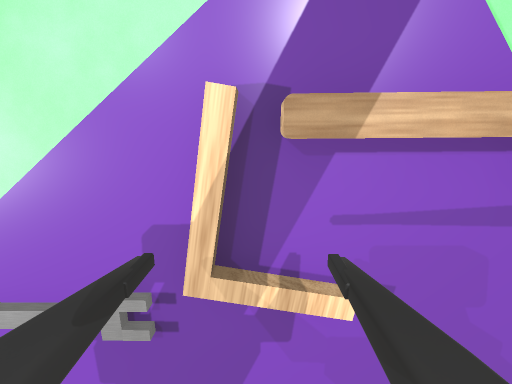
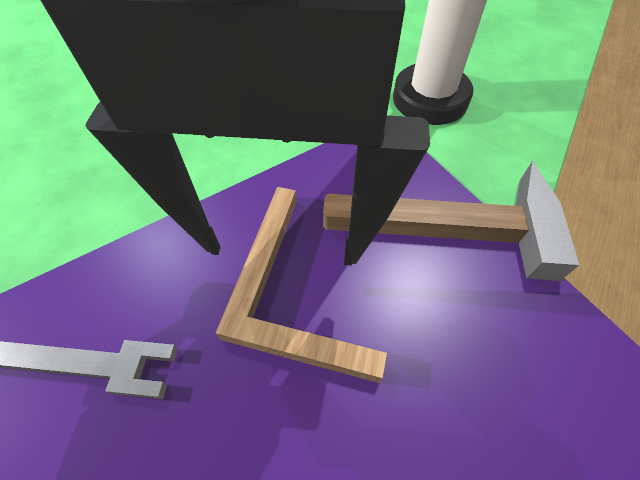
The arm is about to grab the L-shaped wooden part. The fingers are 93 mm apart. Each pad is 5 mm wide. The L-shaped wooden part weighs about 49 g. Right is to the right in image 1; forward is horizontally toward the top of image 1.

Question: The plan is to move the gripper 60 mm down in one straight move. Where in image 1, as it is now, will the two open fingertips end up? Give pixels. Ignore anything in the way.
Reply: (187, 220) and (306, 221)

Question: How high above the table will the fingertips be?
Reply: -5 mm

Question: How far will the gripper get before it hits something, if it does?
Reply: About 56 mm

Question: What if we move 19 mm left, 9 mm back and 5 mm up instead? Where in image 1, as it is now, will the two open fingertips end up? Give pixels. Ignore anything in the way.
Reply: (115, 279) and (291, 280)

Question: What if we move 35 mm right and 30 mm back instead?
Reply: (220, 307) and (386, 308)
